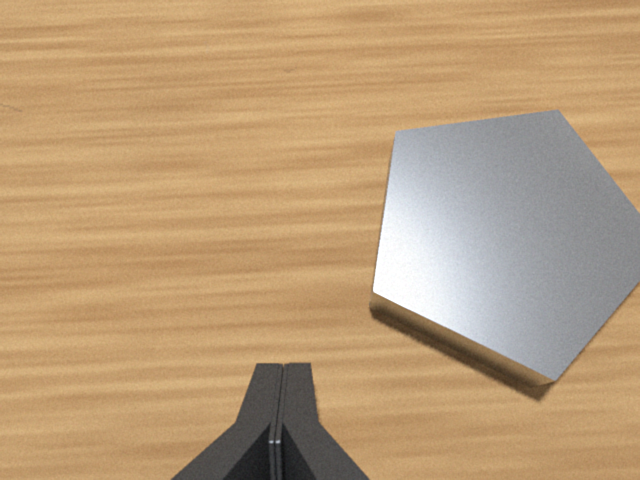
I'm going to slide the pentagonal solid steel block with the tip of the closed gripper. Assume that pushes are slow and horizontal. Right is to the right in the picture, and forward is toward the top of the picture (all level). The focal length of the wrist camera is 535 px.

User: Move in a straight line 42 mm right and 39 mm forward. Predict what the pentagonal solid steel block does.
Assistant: It slides, and turns clockwise by about 10° (seen from above).

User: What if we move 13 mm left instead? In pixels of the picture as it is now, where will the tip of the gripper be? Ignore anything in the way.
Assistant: (232, 399)

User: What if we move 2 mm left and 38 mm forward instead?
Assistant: (282, 260)
